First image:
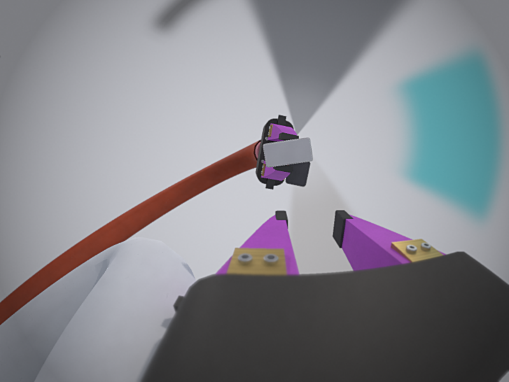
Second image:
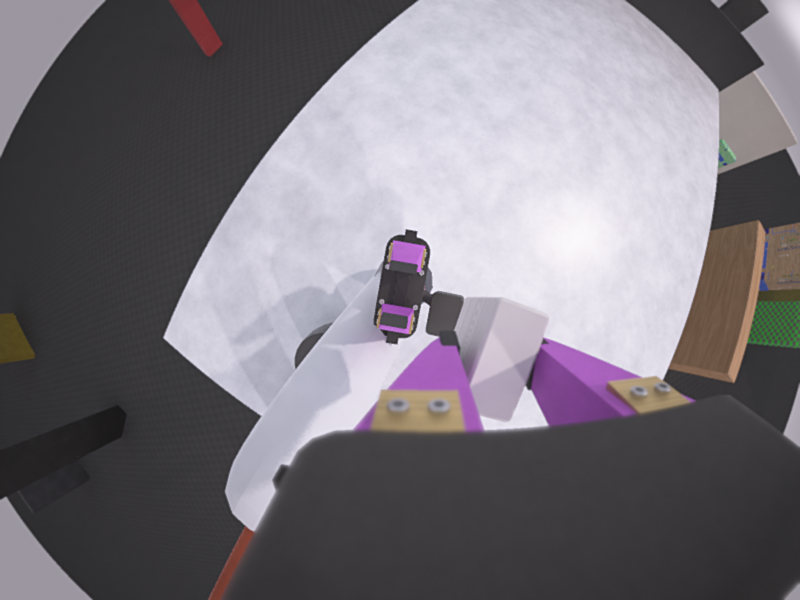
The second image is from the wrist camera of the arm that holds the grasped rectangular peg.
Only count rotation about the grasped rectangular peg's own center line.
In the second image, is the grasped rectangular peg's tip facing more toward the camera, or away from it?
Away
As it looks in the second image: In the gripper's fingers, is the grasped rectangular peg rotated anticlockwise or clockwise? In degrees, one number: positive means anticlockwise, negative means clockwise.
-19
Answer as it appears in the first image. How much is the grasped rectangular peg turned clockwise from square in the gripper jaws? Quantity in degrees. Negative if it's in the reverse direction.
-19
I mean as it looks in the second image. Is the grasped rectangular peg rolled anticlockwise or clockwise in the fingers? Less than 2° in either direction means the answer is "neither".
Clockwise
